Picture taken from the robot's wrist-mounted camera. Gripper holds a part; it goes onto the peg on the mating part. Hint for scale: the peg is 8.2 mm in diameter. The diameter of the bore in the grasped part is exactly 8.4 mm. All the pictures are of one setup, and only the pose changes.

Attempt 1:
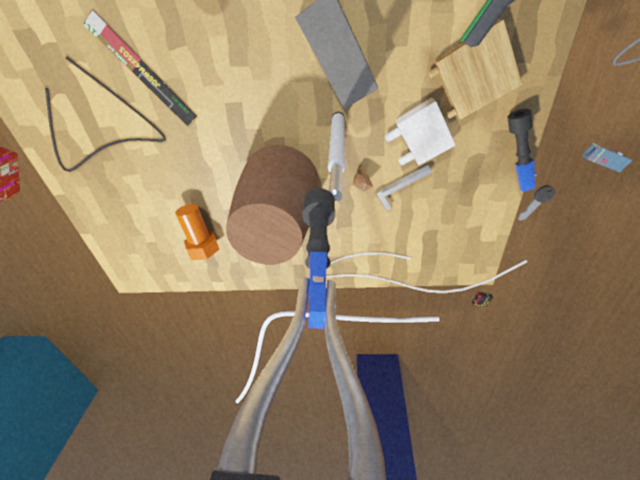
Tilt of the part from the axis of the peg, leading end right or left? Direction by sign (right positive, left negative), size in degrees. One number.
-3

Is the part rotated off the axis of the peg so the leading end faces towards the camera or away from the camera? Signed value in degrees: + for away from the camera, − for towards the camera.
-5

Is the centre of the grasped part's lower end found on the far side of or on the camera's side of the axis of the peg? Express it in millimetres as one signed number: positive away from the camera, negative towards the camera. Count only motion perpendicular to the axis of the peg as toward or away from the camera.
2.3

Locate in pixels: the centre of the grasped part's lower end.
(319, 200)

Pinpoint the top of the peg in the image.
(335, 197)

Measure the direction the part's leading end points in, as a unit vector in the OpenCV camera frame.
[0.01, -0.68, 0.73]

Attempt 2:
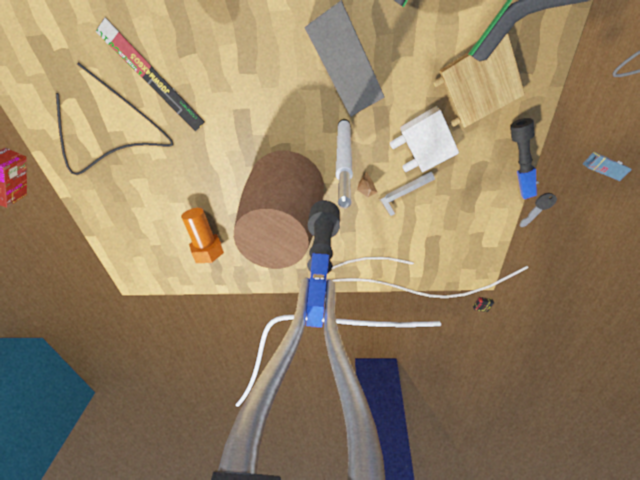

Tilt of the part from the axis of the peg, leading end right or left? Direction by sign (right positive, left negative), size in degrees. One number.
0

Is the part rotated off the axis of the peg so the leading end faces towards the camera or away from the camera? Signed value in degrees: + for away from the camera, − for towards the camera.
2

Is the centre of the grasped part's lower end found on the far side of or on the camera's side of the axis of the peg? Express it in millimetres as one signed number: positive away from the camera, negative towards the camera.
5.2

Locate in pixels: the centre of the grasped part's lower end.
(325, 213)

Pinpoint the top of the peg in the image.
(344, 204)

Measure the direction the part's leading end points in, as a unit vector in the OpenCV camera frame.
[0.06, -0.57, 0.82]
